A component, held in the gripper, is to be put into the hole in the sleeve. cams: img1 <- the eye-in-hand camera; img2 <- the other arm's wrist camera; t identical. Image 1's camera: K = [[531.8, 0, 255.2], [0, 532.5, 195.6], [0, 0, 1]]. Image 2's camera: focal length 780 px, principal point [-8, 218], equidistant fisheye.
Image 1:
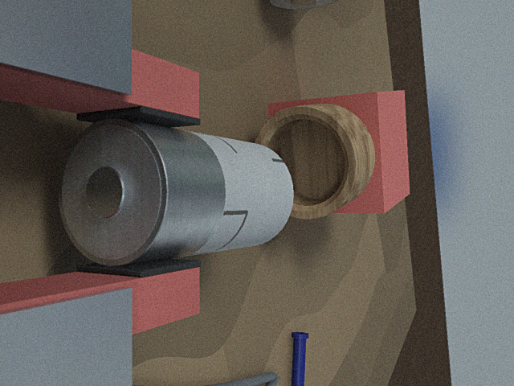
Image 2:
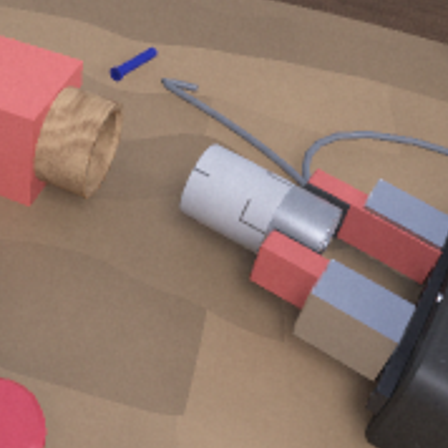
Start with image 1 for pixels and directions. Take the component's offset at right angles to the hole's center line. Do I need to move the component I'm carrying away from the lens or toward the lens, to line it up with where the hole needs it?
I need to move it toward the lens.

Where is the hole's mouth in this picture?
[301, 163]

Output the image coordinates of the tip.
[247, 194]

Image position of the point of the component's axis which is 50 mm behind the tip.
[141, 192]

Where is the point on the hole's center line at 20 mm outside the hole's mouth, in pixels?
[278, 171]

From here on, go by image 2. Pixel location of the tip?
[199, 178]

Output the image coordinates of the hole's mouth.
[104, 150]

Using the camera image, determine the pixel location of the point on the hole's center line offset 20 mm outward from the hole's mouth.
[147, 165]

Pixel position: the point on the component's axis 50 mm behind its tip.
[301, 233]

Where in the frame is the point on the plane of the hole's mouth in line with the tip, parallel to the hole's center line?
[108, 145]

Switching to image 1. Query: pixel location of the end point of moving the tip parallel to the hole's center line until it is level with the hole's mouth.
[301, 174]
